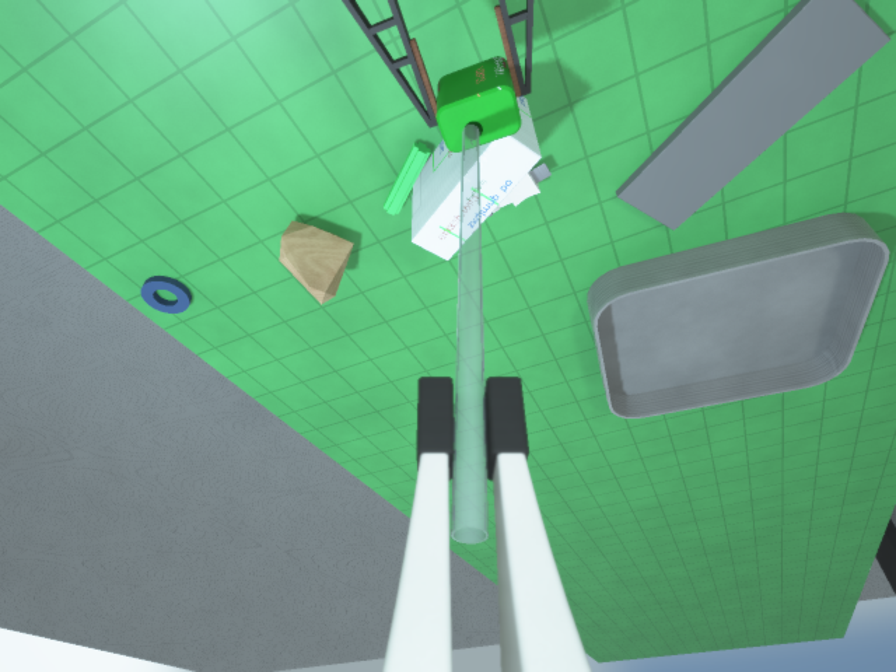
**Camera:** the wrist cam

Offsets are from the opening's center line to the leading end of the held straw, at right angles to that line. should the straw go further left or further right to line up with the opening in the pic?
further right
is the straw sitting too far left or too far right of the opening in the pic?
too far left
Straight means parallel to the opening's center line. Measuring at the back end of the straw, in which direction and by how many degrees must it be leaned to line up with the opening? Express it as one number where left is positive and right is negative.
-2°
